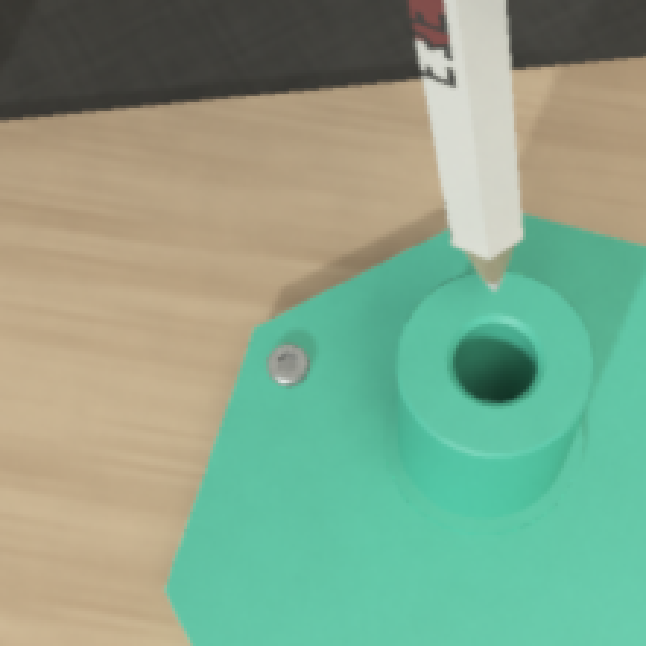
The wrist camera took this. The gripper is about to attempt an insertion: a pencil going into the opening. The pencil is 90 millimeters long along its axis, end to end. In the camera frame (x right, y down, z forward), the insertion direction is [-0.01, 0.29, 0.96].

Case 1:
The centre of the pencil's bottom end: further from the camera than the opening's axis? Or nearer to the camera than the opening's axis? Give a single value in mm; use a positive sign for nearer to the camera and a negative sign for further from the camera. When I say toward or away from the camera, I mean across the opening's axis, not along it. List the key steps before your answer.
Lower end at (494, 287), opening at (496, 360)
Gap along the axis ≈ 6.7 mm
Pushed straight in, it lands at (491, 310)
Its miss has a component of 48.6 px further from the camera
Scale that way ≈ 7.86 px/mm
Offset = 48.6 / 7.86 = 6.2 mm
So: -6.2
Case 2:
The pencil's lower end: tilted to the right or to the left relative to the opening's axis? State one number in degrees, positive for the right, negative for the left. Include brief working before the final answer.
Lower end at (494, 287)
30 mm back along its center line: (476, 145)
If it were straight, that would be at (514, 158)
The difference has a component of 39.1 px to the left
At about 10.69 px/mm, that's 39.1 / 10.69 = 3.7 mm
Its back end leans asin(3.7 / 30) = 7° that way, so its lower end points to the right
So: 7
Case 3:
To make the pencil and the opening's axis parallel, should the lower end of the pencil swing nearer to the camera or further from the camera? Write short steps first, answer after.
If it were straight, the pencil would be seen about 24° from end-on
It's seen about 26° from end-on
Its back end leans 26 - 24 = 2° further from the camera, so its lower end points nearer to the camera
So: further
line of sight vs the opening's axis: 21 degrees
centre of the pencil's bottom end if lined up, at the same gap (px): (499, 339)
